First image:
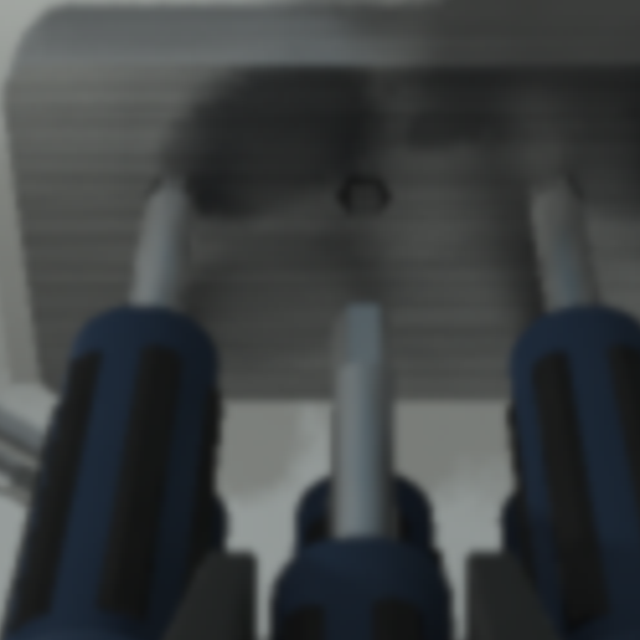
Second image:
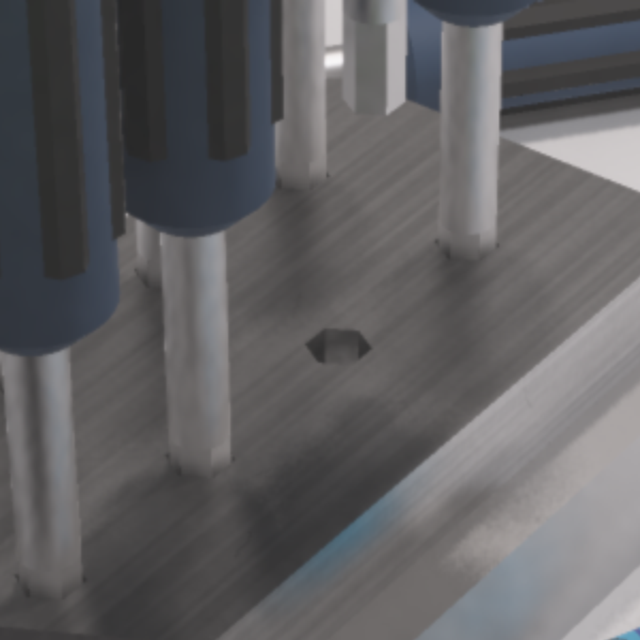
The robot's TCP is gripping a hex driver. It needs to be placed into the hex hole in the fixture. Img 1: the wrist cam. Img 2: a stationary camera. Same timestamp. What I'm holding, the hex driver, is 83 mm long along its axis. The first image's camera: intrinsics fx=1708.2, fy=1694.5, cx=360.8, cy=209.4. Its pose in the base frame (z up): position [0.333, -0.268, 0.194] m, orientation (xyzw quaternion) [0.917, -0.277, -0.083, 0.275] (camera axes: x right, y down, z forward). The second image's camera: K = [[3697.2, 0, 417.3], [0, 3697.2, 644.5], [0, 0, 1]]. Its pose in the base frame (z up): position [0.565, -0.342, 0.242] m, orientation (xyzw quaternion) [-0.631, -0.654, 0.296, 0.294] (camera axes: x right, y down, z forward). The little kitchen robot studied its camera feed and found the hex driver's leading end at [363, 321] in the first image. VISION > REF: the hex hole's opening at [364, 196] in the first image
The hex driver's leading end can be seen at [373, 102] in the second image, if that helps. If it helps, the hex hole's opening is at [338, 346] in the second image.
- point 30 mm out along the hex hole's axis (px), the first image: [364, 358]
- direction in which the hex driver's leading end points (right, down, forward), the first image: [0.00, -0.55, 0.84]
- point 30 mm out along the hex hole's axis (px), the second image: [337, 82]
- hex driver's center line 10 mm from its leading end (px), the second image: [374, 7]
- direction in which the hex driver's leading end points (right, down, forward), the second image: [-0.02, 0.76, 0.65]
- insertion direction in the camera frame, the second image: [-0.01, 0.76, 0.65]
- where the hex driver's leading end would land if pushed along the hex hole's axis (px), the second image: [372, 360]
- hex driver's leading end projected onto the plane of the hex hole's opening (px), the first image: [363, 167]
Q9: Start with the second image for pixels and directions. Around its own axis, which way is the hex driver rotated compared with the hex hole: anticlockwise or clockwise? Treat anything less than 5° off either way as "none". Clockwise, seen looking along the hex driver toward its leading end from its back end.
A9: none
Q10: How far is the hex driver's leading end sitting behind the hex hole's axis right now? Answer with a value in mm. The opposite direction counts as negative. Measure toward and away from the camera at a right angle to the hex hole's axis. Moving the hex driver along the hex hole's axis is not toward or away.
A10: -2.2
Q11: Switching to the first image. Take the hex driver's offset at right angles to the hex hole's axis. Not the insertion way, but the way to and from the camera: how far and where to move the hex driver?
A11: 4.0 mm farther from the camera
